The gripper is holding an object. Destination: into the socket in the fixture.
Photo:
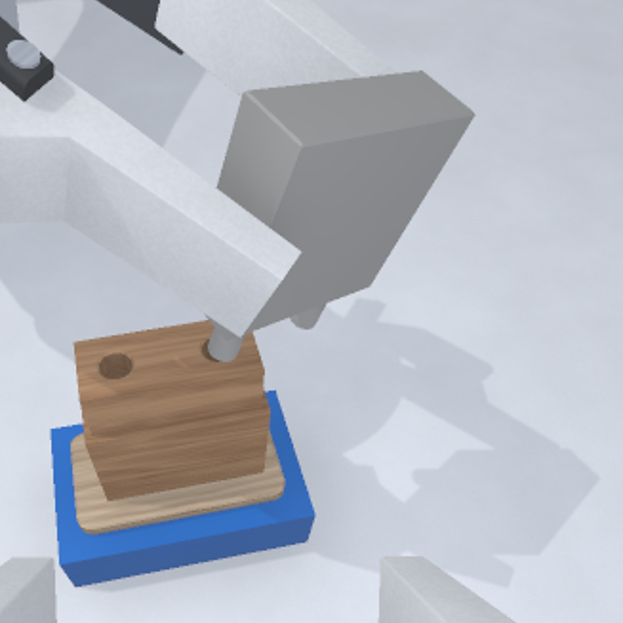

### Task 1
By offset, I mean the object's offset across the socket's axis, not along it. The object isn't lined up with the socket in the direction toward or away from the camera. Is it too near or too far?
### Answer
Too far

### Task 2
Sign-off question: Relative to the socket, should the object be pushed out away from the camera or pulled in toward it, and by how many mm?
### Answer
In toward the camera, 1.1 mm

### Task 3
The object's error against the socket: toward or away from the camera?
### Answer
Away

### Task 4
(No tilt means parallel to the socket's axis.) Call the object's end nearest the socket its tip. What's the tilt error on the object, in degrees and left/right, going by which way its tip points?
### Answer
15° left

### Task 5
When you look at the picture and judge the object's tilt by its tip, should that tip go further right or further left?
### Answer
The tip should go further right.

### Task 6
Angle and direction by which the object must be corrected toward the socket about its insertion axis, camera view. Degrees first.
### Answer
25° clockwise

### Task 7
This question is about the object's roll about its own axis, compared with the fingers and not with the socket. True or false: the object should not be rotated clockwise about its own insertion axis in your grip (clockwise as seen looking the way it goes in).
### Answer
True

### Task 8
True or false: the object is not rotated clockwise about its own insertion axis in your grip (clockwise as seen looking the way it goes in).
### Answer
False

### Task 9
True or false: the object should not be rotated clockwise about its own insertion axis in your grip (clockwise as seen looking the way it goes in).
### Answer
True

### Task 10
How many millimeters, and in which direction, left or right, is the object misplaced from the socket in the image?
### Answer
23.5 mm, right
